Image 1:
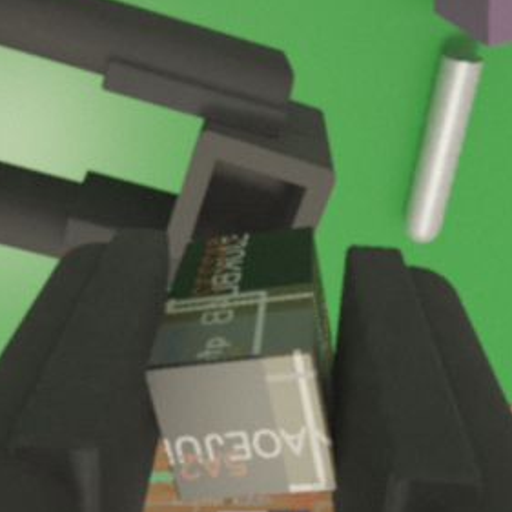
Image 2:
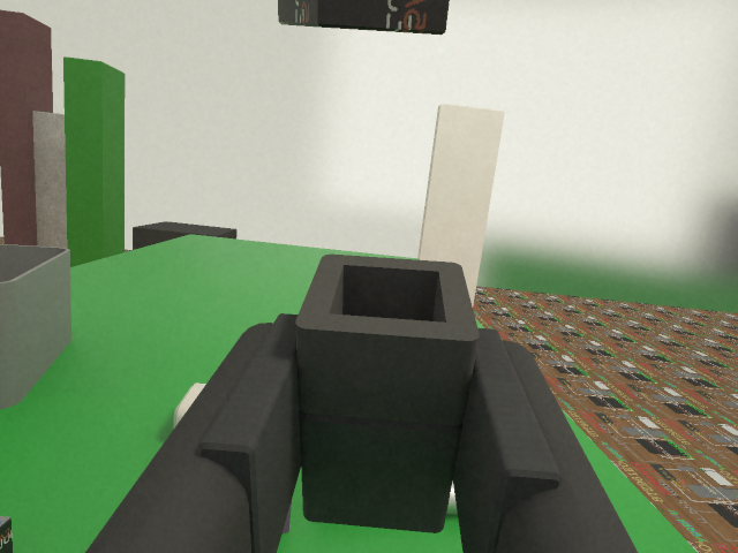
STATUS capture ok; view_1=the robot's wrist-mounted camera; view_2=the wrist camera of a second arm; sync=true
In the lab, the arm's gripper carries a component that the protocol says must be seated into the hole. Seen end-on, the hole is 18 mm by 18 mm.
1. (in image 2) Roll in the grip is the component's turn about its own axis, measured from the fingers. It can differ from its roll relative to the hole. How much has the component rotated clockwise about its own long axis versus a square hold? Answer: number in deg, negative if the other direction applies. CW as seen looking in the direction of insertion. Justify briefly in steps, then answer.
Across its tip, its midline runs from [295, 25] to [412, 32]
Square in the fingers, that would run from [293, 25] to [418, 33]
So it's rolled about 14° anticlockwise
Answer: -14

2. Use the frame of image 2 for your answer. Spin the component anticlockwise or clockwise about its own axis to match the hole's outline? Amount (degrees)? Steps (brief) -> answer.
Across its tip, its midline runs from [295, 25] to [412, 32]
Matched to the hole, that would run from [294, 25] to [420, 33]
So it's rolled about 29° anticlockwise
Answer: Clockwise, 29 degrees

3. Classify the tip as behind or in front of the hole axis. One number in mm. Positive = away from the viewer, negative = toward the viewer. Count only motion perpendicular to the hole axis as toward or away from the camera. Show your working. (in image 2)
Image 2: tip at [357, 29], hole at [389, 290]
Image 1: tip at [260, 289], hole at [247, 214]
Let g be the gap along the axis, d the offset away from image 2's camera, and s the offset to the right in image 2
s ≈ -6.7 mm
In image 2 it looks 35.0 mm out along the axis: 0.88 g + 0.47 d + 0.02 s = 35.0
In image 1 it looks 3.1 mm across the axis (right is positive): 0.99 d - 0.15 s = 3.1
Solving: g = 38.8 mm, d = 2.1 mm
Answer: 2.1

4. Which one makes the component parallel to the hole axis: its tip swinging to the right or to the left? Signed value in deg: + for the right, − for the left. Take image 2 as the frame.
1

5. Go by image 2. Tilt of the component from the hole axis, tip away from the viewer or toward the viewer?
Away
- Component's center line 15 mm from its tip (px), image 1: [252, 353]
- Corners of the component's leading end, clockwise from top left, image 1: [187, 241], [312, 224], [332, 335], [213, 348]
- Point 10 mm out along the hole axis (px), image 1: [244, 237]
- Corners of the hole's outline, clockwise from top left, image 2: [343, 264], [438, 271], [446, 322], [329, 313]
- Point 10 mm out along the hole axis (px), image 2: [393, 235]
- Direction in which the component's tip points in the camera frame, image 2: [-0.06, 0.87, 0.49]
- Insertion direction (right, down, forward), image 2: [-0.04, 0.89, 0.46]
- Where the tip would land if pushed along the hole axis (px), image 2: [350, 282]
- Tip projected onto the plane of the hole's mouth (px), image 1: [267, 186]

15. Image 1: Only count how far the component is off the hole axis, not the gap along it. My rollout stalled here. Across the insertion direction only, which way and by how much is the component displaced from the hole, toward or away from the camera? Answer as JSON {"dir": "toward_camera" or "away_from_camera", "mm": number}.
{"dir": "toward_camera", "mm": 6.2}

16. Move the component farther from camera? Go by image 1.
Yes
